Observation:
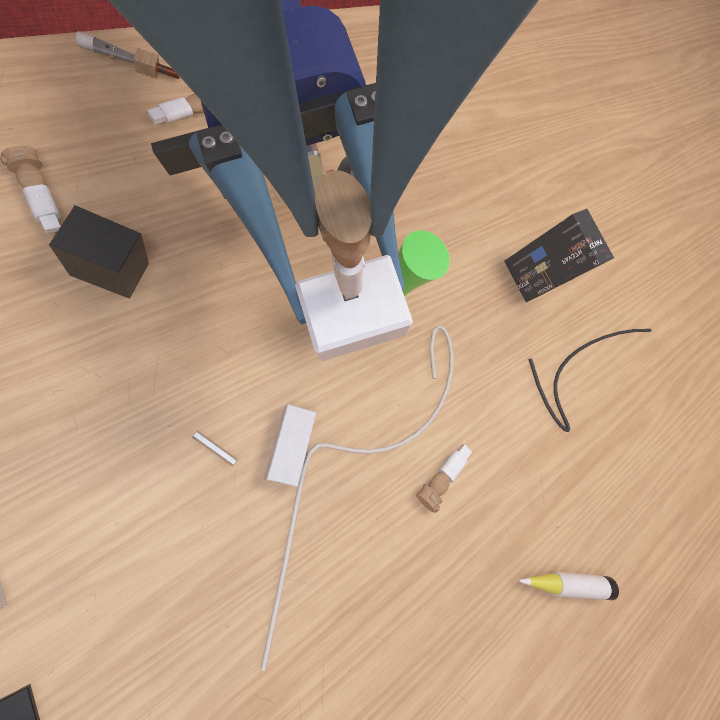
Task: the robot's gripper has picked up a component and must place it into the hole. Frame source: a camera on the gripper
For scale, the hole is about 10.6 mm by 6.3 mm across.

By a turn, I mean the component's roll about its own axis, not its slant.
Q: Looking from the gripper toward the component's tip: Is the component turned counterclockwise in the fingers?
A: yes
